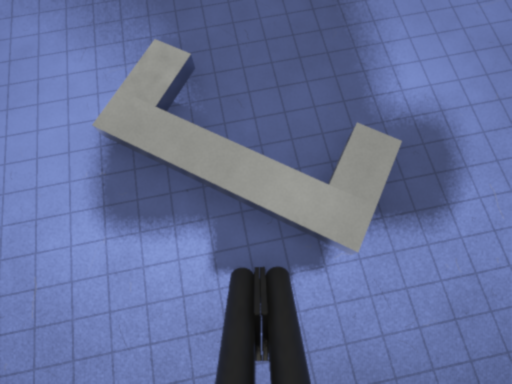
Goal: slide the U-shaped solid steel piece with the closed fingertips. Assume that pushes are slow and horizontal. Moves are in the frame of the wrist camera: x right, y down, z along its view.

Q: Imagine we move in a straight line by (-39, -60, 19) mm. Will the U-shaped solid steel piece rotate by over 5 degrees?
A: Yes.

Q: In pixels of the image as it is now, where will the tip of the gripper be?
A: (174, 145)

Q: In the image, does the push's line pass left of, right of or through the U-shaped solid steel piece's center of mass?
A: Left of it
